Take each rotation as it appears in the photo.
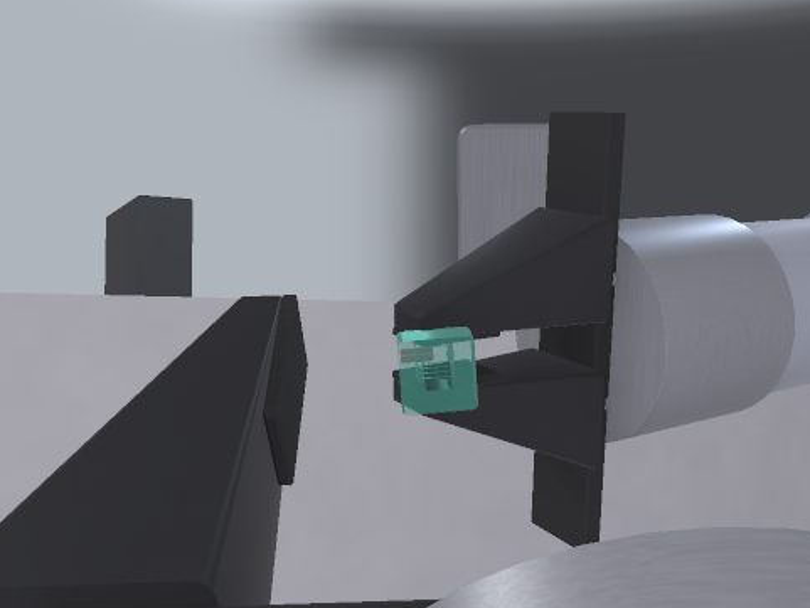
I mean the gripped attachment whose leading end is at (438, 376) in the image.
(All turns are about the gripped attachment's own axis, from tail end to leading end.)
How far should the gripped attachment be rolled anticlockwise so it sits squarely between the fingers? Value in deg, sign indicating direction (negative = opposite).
-5
